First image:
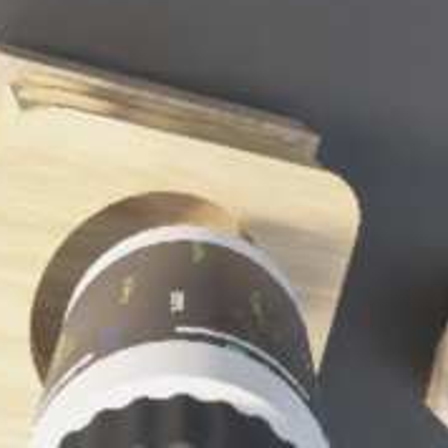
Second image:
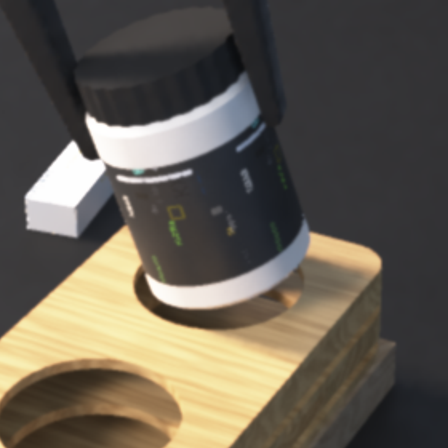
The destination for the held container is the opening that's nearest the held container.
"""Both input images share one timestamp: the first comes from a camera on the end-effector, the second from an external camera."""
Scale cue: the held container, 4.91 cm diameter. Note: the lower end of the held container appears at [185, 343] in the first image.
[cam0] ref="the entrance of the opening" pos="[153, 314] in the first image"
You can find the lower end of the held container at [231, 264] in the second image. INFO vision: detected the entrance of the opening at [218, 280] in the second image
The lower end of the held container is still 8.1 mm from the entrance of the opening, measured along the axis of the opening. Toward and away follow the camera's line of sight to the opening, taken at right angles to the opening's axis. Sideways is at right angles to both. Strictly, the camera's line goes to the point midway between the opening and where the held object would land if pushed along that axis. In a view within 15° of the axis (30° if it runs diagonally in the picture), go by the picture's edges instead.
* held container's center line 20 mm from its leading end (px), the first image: [182, 398]
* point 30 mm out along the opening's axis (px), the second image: [216, 194]
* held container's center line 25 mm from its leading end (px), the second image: [205, 192]
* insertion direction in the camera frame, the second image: [0.06, 0.83, 0.55]
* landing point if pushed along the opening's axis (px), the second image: [232, 287]
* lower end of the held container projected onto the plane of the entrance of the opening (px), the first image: [175, 325]
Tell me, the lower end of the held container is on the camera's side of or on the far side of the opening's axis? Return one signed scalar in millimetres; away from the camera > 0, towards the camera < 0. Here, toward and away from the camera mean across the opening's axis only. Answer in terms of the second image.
-3.6
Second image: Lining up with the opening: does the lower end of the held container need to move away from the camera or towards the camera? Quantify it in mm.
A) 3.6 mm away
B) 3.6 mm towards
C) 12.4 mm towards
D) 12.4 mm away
A
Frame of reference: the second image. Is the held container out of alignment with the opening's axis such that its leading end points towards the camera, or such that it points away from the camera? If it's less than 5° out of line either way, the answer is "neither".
neither
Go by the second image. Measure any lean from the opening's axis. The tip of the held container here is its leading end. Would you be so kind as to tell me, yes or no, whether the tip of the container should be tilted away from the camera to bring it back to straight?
Yes
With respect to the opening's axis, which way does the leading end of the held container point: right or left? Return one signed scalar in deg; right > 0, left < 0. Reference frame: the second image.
+16
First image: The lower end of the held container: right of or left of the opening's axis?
right
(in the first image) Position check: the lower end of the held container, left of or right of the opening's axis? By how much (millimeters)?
2.9 mm right
